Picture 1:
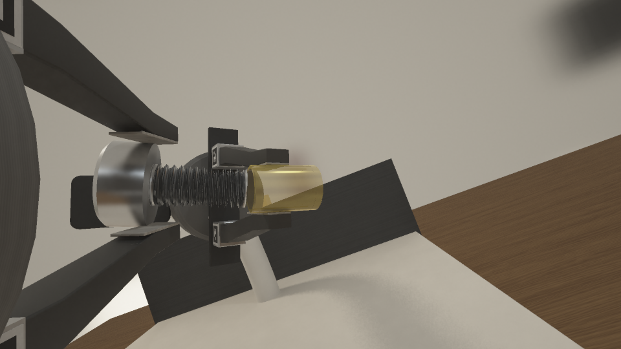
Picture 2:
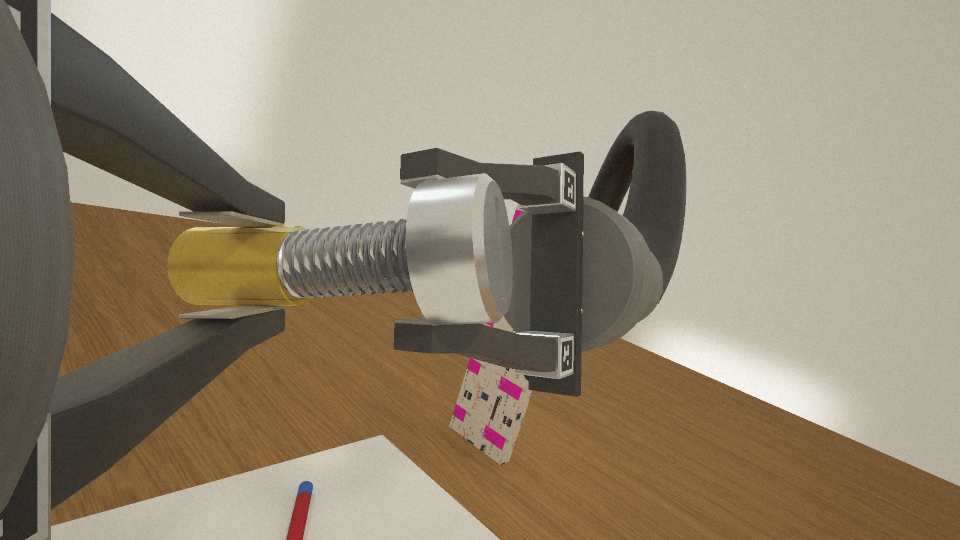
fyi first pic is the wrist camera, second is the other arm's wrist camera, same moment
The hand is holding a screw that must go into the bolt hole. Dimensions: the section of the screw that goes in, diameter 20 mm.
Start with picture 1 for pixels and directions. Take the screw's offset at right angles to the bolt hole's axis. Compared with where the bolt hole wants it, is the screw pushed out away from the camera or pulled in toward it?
Pushed out
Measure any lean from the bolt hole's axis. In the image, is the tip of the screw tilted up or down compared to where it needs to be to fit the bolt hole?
down
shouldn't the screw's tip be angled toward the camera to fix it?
no
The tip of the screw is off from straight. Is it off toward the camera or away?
toward
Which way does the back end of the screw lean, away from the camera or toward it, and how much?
Away from the camera, 5.1 degrees.
